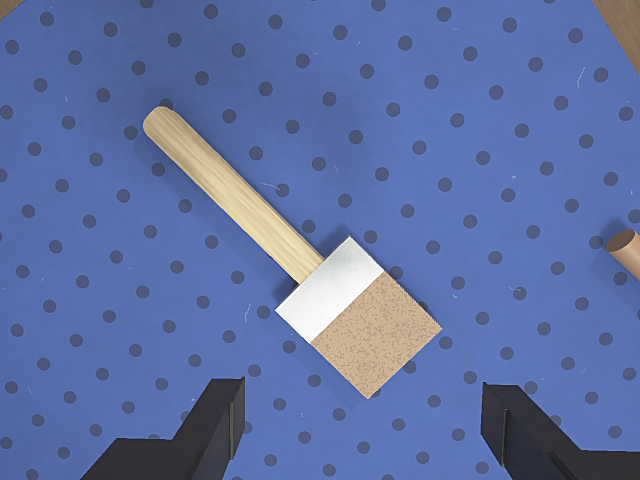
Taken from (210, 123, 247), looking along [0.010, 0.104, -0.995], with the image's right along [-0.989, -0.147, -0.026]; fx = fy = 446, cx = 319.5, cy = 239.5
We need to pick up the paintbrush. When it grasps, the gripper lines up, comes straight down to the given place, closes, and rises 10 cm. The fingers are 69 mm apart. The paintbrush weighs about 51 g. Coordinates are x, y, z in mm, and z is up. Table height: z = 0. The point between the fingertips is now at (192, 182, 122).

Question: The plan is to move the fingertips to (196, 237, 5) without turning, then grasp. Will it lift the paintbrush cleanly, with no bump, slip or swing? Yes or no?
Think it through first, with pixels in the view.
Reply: Open fingertips: (266, 396) and (388, 399)
Their height above the table: 5 mm
Way in: clear.
The fingers overlap it by 7 mm from their tips.
They only catch its edge, so the first finger pushes it aside.
Answer: No

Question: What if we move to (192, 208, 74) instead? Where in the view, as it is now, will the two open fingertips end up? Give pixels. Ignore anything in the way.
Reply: (259, 407) and (429, 411)
